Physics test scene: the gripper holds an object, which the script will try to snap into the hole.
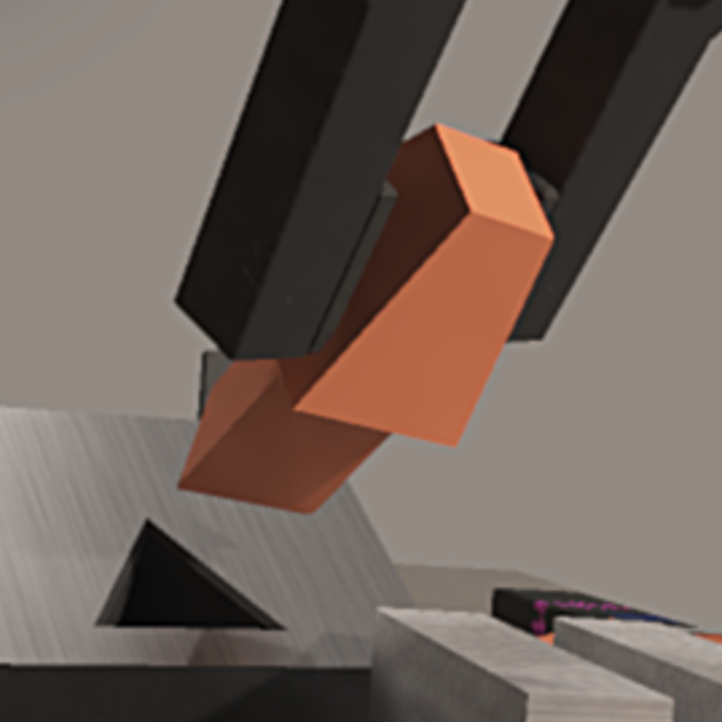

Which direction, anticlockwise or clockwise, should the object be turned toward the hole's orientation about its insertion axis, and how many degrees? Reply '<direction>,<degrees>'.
clockwise,4
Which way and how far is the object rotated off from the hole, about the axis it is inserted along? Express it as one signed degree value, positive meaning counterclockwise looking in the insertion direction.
+4°
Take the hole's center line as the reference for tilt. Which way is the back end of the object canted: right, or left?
It's canted right.
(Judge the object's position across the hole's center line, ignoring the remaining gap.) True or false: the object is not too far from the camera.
False
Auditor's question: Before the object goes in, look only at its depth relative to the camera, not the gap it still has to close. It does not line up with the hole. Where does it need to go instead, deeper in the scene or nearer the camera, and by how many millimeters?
Nearer the camera, 8.9 mm
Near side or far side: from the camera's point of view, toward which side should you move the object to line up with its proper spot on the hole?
Near side
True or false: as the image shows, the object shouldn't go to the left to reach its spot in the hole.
False
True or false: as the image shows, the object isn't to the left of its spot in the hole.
True
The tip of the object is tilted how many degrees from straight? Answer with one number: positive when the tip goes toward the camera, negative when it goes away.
-7°
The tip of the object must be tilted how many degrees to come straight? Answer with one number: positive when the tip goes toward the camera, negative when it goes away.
+7°
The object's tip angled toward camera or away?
away
